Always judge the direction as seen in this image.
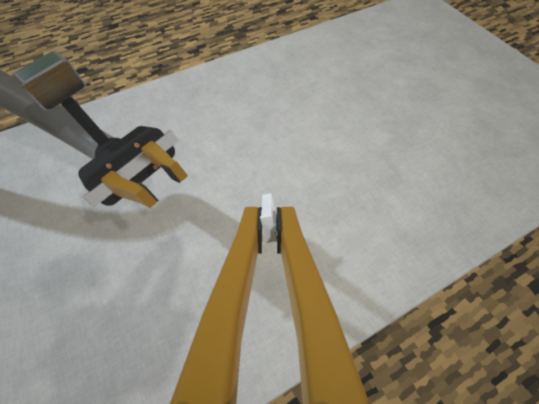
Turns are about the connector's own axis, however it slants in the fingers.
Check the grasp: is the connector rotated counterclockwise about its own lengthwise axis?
yes
